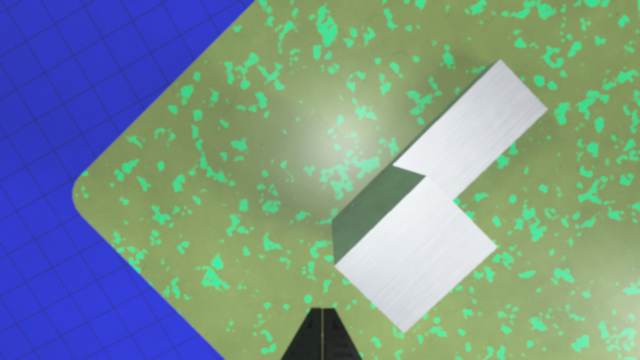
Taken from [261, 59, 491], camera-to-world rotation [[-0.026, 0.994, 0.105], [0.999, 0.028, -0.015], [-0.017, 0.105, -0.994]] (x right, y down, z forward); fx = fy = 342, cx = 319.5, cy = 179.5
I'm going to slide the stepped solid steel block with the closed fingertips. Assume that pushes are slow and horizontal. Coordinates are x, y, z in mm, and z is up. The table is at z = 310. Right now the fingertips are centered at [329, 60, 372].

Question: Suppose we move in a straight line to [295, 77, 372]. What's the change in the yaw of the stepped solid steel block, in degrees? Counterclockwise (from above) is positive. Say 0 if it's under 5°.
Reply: -15

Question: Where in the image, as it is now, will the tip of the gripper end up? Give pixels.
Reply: [374, 241]

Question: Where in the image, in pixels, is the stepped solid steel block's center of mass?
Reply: [411, 208]

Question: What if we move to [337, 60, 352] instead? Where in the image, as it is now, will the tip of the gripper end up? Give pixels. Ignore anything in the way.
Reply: [322, 322]

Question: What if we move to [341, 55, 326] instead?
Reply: [313, 302]

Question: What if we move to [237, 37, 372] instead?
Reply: [263, 71]

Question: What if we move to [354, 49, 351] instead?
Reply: [298, 358]
